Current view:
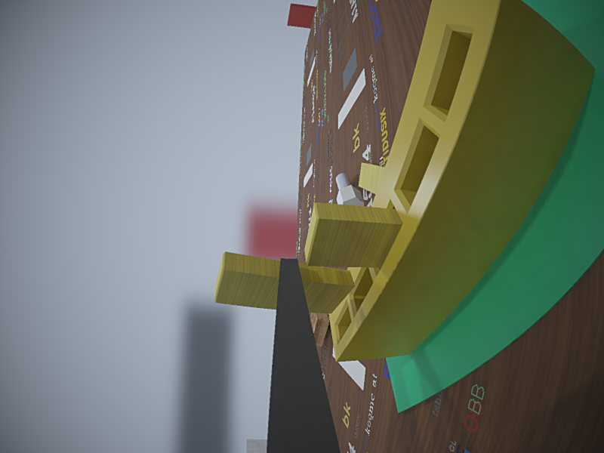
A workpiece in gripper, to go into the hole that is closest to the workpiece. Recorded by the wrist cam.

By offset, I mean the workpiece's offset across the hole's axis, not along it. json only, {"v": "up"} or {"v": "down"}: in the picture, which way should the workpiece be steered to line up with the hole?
{"v": "up"}
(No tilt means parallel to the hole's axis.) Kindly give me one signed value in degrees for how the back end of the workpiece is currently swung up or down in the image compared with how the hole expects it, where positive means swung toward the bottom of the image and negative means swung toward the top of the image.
-4°
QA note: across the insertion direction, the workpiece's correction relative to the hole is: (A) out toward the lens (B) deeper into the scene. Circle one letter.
A
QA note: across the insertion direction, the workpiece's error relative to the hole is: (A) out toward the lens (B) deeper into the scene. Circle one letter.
B
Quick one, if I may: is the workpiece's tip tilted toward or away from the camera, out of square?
Away
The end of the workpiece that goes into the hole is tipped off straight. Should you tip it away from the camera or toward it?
toward
